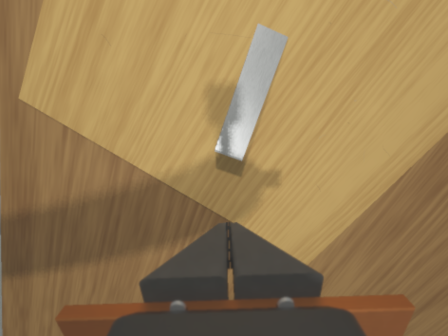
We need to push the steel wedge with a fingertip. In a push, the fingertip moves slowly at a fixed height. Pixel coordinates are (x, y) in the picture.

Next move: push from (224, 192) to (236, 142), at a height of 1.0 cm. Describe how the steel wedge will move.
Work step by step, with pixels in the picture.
In the picture, it goes mostly up.
The center of mass is at (243, 112).
The push's line passes through the center of mass.
Pushing up, through the center of mass, slides it with almost no turn.
Answer: It slides along with almost no turn.
